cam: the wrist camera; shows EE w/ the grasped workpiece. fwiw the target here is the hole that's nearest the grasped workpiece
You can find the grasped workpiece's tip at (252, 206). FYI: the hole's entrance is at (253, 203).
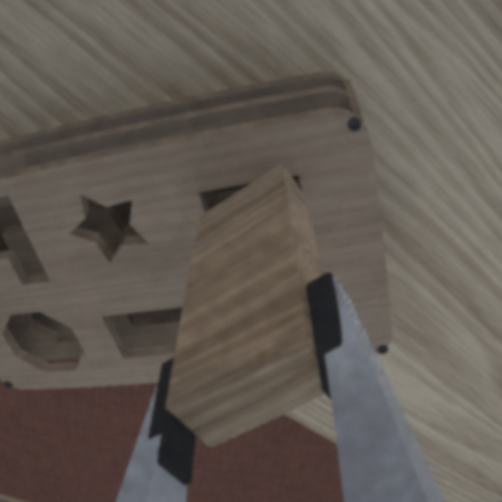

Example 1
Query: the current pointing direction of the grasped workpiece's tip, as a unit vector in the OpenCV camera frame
[-0.01, -0.40, 0.91]
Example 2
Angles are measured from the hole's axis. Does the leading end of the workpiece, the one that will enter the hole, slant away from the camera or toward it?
away
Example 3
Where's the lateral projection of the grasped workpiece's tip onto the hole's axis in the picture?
(252, 207)
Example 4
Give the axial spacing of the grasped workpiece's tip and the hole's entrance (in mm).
2.9
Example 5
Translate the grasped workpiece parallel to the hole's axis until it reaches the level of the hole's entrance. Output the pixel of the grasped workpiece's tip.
(252, 202)
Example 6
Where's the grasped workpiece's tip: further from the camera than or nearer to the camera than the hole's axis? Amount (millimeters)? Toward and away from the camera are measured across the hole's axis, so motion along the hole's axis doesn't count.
0.5 mm nearer
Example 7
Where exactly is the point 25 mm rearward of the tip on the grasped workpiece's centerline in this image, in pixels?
(252, 235)
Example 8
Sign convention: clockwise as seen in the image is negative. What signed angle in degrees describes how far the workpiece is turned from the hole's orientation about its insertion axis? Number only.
22
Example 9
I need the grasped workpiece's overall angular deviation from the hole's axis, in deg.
8
